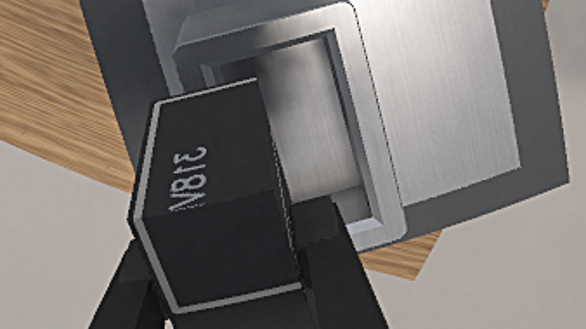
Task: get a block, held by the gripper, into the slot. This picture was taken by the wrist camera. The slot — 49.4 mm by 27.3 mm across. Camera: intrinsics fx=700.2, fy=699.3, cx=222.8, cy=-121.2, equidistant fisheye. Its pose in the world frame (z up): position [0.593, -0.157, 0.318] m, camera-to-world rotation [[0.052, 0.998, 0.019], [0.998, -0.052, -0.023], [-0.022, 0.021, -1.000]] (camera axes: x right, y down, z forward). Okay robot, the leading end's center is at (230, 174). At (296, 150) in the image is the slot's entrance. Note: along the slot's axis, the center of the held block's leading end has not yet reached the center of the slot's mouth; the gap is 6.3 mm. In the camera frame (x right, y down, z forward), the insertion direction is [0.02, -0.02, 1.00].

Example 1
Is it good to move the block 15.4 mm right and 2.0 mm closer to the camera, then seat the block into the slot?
Not yet. Swing the block's tail end 6° closer to the camera, pivoting on its leading end. Then make that move, and guide it straight in.

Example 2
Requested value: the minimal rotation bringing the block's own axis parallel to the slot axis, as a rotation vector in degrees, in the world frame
[2, -6, 0]

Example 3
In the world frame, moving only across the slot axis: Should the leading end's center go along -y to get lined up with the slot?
No

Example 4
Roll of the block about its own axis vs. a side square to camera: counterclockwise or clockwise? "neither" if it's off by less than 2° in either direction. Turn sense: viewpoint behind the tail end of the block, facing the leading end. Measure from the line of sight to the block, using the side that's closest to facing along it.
Counterclockwise

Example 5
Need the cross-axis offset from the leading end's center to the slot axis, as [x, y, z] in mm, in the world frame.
[-2.5, 15.3, 0.0]

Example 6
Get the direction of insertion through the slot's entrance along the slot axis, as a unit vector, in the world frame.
[0.00, 0.00, -1.00]

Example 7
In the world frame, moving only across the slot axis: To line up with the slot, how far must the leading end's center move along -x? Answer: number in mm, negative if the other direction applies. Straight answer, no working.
2.5
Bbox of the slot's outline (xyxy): [210, 38, 374, 249]
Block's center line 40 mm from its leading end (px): (235, 285)
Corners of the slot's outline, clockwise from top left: (210, 69), (327, 38), (374, 221), (265, 249)
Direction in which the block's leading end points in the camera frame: [-0.01, -0.12, 0.99]
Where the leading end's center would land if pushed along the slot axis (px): (230, 163)
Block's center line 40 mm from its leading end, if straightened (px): (227, 269)
